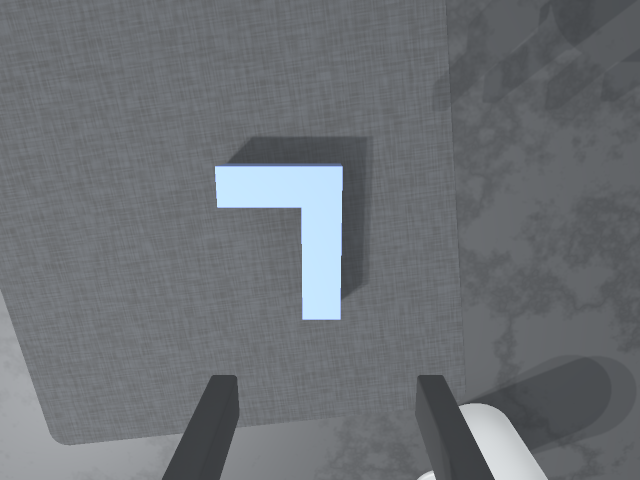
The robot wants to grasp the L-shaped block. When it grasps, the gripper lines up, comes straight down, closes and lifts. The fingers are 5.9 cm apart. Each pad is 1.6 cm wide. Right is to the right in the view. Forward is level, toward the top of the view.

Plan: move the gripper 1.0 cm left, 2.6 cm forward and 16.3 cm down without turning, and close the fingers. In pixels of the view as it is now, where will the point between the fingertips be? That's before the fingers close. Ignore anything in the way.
(312, 221)

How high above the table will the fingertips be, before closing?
2.0 cm

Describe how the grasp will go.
It's held firmly, and lifts cleanly.

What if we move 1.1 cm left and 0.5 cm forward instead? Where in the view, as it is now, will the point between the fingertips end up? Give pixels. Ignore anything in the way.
(294, 380)

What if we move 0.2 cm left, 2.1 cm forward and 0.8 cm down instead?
(320, 325)

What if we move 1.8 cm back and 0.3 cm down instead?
(326, 430)

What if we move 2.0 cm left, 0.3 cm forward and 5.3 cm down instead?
(283, 318)
